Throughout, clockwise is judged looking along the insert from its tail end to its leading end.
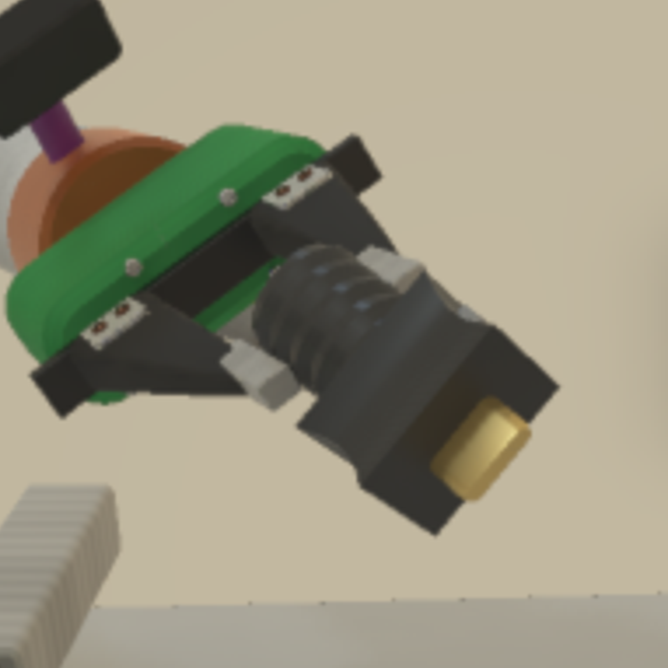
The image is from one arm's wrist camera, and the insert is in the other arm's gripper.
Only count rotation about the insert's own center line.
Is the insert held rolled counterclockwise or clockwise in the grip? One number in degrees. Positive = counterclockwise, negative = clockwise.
-19
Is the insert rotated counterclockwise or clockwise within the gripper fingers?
clockwise
